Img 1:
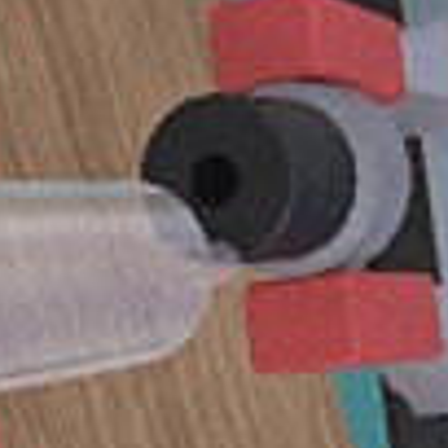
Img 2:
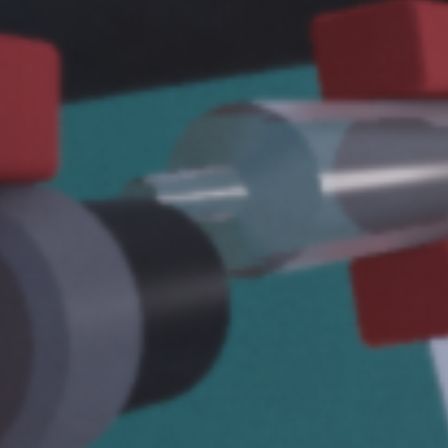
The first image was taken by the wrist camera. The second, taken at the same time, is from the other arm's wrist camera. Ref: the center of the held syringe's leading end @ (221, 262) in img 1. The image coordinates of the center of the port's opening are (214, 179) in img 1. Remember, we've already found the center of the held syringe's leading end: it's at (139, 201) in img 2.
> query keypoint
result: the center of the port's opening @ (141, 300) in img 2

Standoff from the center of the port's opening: 0.6 mm
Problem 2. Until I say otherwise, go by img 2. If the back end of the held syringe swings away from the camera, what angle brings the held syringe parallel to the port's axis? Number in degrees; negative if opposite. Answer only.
0
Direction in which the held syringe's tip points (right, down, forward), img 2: [-0.45, 0.05, -0.89]
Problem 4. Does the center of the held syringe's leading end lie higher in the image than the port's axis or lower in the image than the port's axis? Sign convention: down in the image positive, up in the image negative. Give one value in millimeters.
-6.6
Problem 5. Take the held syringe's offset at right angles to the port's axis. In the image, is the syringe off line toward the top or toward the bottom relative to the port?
Toward the top
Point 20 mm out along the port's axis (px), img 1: (92, 180)
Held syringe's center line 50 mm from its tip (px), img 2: (409, 172)
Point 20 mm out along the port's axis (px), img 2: (270, 275)
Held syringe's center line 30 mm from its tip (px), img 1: (23, 283)
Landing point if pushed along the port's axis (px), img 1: (225, 261)
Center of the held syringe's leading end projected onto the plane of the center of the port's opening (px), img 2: (135, 201)
